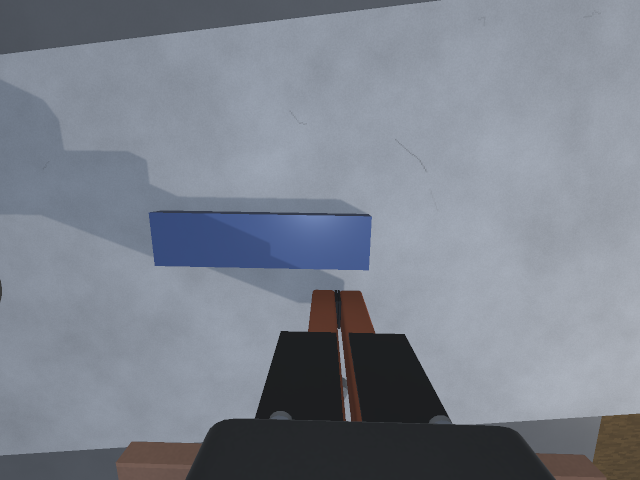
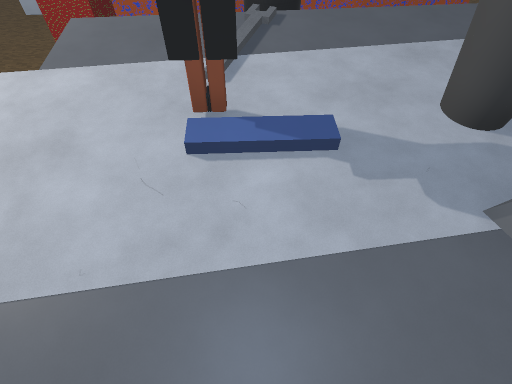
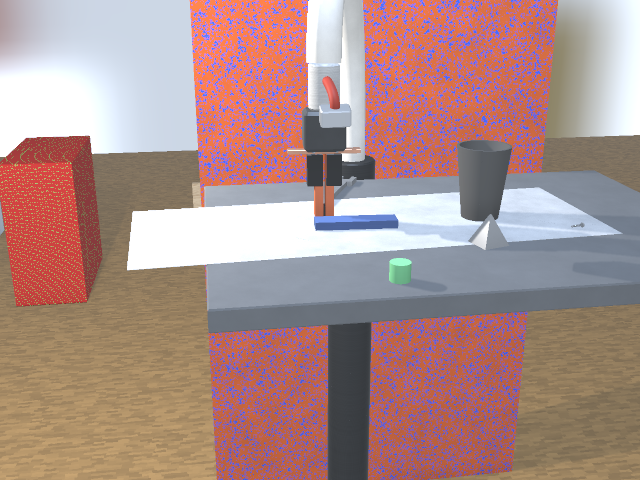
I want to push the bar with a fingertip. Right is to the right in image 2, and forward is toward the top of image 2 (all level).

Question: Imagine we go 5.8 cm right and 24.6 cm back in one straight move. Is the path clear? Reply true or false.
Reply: false
